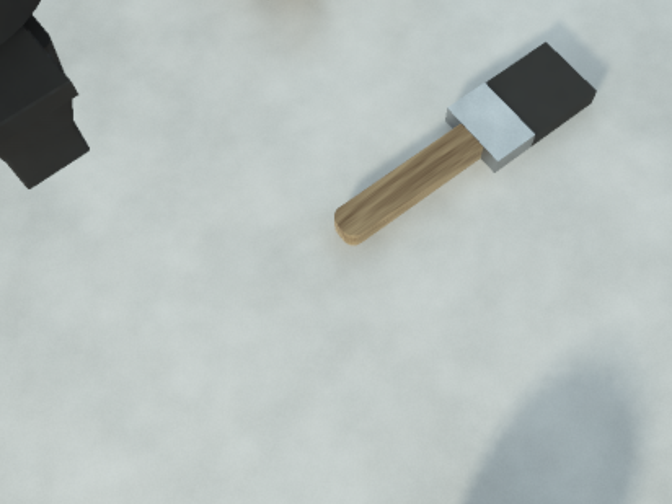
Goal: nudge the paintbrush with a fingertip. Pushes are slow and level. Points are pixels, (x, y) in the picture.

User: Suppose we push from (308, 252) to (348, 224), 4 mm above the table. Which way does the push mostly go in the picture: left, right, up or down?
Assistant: right

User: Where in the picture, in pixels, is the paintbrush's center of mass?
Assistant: (477, 136)

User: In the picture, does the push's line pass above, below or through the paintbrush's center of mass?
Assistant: Through it

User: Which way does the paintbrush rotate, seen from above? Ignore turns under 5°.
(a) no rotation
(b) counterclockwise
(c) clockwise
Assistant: a
